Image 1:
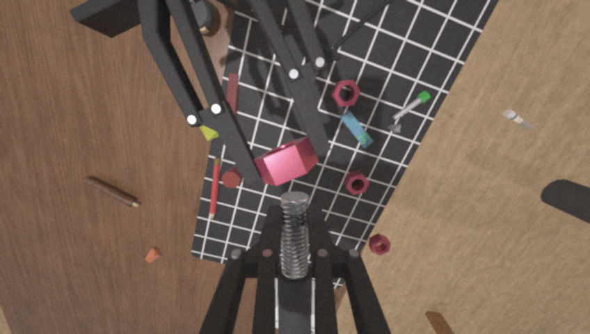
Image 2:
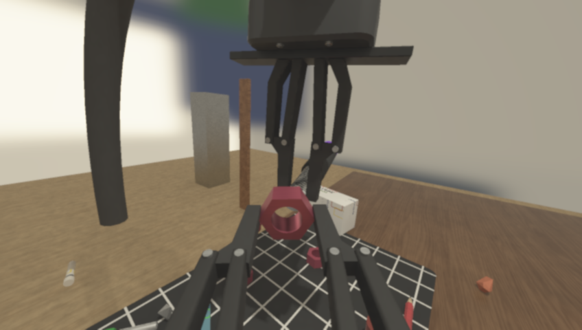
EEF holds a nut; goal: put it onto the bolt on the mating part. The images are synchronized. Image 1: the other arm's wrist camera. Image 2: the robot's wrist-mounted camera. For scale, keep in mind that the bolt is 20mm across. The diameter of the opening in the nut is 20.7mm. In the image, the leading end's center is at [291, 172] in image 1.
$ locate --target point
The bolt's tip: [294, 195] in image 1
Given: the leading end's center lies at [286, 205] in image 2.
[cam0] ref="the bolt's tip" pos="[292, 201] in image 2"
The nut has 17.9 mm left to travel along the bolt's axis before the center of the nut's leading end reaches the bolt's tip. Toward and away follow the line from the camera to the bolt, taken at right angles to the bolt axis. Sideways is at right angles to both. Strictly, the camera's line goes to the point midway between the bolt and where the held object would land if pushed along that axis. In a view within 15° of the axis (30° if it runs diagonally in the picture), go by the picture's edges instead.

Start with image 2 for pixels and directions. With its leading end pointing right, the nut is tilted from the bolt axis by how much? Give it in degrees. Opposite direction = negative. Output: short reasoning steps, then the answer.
Leading end at [286, 205]
10 mm back along its center line: [286, 213]
If it were straight, that would be at [281, 213]
The difference has a component of 4.8 px right
At about 1.46 px/mm, that's 4.8 / 1.46 = 3.3 mm
Its tail end leans asin(3.3 / 10) = 19° that way, so its leading end points left
Final answer: -19
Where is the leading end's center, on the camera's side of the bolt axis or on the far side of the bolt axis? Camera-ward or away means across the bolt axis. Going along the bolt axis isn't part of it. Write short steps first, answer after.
Image 2: leading end at [286, 205], bolt at [292, 201]
Image 1: leading end at [291, 172], bolt at [294, 195]
Let g be the gap along the axis, d the offset away from image 2's camera, and s the offset to the right in image 2
s ≈ -1.9 mm
In image 2 it looks 5.0 mm out along the axis: 0.62 g + 0.78 d + 0.01 s = 5.0
In image 1 it looks 14.2 mm out along the axis: 0.94 g + 0.29 d + 0.16 s = 14.2
Solving: g = 17.8 mm, d = -7.7 mm
Final answer: camera's side
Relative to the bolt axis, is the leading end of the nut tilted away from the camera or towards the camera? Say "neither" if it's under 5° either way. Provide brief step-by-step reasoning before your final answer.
Leading end at [286, 205]
10 mm back along its center line: [286, 213]
If it were straight, that would be at [281, 213]
The difference has a component of 2.2 px towards the camera
At about 1.09 px/mm, that's 2.2 / 1.09 = 2.0 mm
Its tail end leans asin(2.0 / 10) = 12° that way, so its leading end points away from the camera
Final answer: away
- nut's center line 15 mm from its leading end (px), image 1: [282, 151]
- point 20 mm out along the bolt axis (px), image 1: [294, 167]
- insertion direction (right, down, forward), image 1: [0.00, 0.98, 0.20]
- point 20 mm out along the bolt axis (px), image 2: [283, 215]
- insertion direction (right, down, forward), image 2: [0.37, -0.36, 0.86]
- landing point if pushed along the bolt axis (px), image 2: [295, 193]
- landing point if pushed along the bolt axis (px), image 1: [291, 199]
